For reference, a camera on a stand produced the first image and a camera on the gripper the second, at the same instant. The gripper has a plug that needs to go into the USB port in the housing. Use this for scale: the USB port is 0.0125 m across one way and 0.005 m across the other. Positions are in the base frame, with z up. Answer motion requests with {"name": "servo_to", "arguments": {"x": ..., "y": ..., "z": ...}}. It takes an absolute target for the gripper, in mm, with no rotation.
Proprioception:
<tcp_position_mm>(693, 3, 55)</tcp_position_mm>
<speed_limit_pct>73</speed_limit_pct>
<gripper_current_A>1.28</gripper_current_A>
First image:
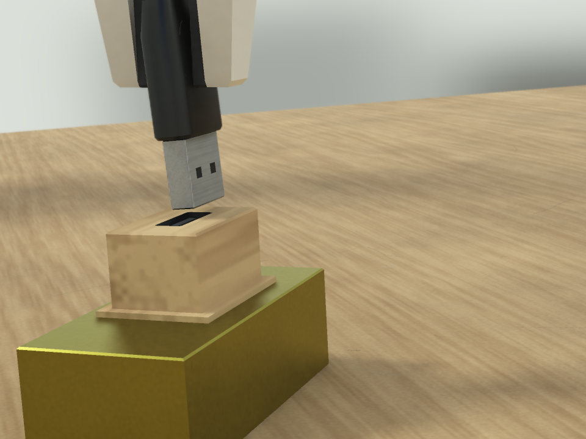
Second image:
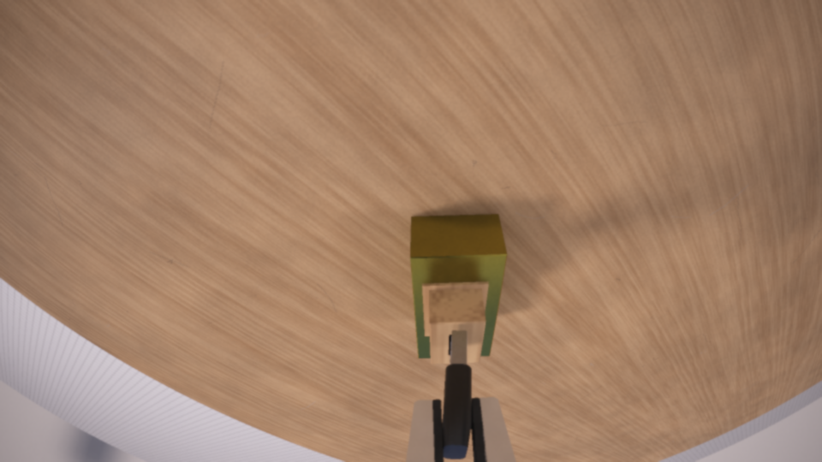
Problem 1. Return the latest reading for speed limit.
73%
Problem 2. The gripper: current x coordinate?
693
